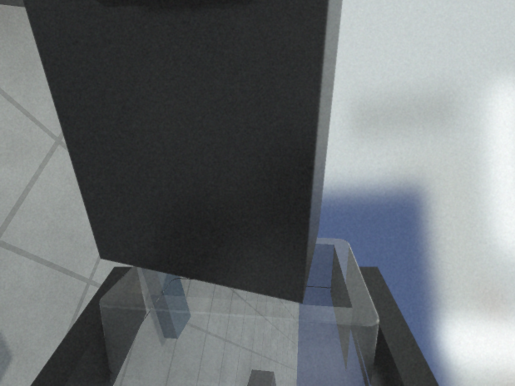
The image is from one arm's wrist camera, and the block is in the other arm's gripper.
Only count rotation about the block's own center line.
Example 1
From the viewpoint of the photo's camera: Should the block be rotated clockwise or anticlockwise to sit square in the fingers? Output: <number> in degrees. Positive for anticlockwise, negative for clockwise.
10
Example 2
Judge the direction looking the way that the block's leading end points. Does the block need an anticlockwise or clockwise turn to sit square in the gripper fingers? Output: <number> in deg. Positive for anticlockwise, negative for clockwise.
10
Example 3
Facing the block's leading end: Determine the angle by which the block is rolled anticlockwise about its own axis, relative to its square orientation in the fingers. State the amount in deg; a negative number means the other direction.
10
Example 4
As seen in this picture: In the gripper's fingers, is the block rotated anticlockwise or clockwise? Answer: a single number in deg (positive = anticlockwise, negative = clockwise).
-10
